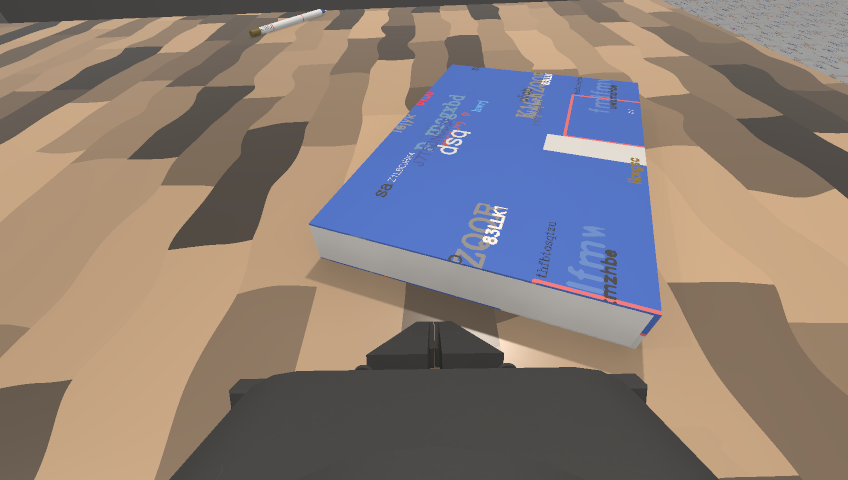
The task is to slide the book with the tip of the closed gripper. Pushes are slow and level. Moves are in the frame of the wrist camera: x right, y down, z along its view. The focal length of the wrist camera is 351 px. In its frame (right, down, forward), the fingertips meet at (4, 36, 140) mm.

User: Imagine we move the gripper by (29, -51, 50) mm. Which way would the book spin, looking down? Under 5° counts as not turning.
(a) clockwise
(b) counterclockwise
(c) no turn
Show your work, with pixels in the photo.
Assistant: The push goes from (434, 330) to (485, 212).
In the photo, it goes mostly up.
The center of mass is at (509, 153). Projected to the push's height, it's at (508, 163).
The push's line passes through the center of mass.
Pushing up, through the center of mass, slides it with almost no turn.
Answer: c
